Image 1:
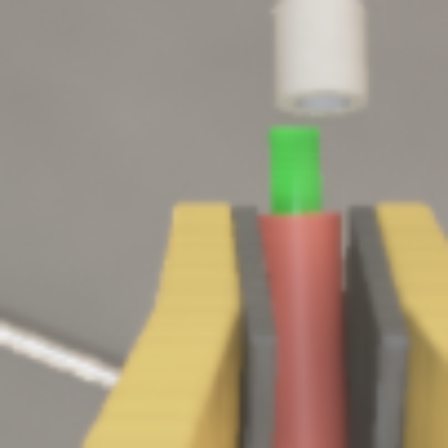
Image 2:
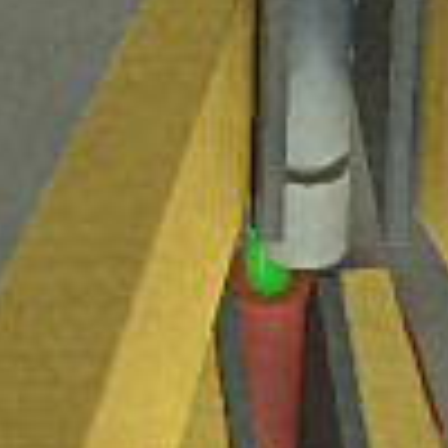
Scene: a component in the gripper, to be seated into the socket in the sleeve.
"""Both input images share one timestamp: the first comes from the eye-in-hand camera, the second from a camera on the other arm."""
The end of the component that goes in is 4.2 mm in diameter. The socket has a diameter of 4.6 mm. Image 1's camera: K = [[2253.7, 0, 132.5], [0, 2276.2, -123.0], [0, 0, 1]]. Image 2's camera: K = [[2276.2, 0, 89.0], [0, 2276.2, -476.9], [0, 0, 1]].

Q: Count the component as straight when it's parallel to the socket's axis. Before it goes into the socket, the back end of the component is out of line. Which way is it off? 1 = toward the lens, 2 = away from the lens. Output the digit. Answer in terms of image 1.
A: 2

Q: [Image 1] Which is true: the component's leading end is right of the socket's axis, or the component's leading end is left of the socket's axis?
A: Left

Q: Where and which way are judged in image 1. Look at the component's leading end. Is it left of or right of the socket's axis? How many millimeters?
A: Left, 2.4 mm

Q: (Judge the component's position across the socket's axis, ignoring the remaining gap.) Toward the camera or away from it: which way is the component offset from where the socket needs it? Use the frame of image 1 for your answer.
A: Away

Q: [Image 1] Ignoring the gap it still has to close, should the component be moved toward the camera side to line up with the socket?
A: Yes
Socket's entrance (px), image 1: (322, 103)
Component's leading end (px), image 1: (293, 127)
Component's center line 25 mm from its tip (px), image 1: (304, 435)
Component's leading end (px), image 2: (269, 217)
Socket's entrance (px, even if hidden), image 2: (303, 244)
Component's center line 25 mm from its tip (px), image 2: (259, 410)
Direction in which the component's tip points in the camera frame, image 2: [0.00, -0.88, -0.48]
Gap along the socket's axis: 0.6 mm
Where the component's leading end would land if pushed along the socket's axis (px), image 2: (269, 211)
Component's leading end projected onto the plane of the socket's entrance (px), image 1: (293, 120)

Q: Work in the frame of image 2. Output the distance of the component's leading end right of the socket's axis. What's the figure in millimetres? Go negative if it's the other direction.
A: -3.0

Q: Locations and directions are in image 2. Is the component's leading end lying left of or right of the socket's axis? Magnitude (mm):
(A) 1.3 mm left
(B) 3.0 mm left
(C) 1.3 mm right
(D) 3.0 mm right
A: B

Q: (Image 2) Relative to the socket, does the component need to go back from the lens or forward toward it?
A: Forward toward the lens, 4.8 mm.

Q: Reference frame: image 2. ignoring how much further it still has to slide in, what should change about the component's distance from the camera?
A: make it closer
